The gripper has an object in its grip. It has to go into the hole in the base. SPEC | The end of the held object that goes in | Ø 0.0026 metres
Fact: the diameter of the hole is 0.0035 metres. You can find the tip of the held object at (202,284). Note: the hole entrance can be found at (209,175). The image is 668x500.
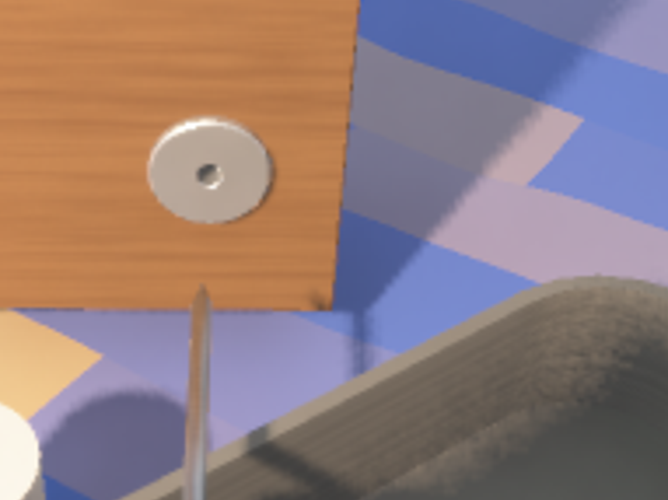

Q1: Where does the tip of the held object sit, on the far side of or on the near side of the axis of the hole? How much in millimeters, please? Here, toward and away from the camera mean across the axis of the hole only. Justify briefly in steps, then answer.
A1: Tip at (202,284), hole at (209,175)
Gap along the axis ≈ 24.0 mm
Pushed straight in, it lands at (205,171)
Its miss has a component of 3.8 px to the near side
Scale that way ≈ 6.01 px/mm
Offset = 3.8 / 6.01 = 0.6 mm
Answer: near side, 0.6 mm
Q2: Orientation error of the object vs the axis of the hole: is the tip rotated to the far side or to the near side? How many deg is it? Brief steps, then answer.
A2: Tip at (202,284)
30 mm back along its center line: (195,470)
If it were straight, that would be at (198,459)
The difference has a component of 11.4 px to the far side
At about 6.06 px/mm, that's 11.4 / 6.06 = 1.9 mm
Its rear end leans asin(1.9 / 30) = 4° that way, so its tip points to the near side
Answer: near side, 4°
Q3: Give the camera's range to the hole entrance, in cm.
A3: 19.0 cm
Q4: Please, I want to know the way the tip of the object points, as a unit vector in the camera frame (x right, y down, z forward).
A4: [0.03, -0.77, 0.64]
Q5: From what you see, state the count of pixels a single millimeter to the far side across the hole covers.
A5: 6.0
